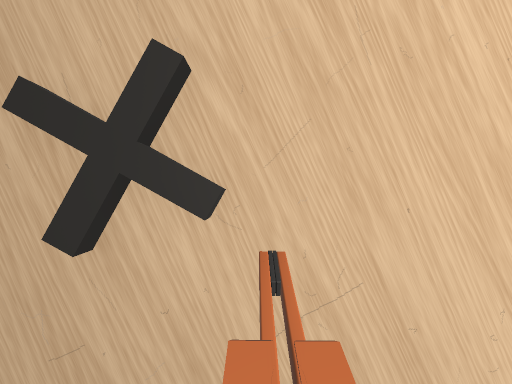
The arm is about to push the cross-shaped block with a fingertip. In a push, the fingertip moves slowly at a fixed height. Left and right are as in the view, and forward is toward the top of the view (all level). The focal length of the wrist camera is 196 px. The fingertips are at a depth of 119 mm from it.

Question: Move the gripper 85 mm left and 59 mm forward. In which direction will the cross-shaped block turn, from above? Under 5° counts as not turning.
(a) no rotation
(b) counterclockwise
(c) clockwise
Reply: a

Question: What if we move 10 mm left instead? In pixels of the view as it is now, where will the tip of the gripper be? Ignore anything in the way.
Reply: [255, 257]

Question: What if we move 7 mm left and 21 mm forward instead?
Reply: [260, 222]

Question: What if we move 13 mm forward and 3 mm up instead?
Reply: [272, 235]
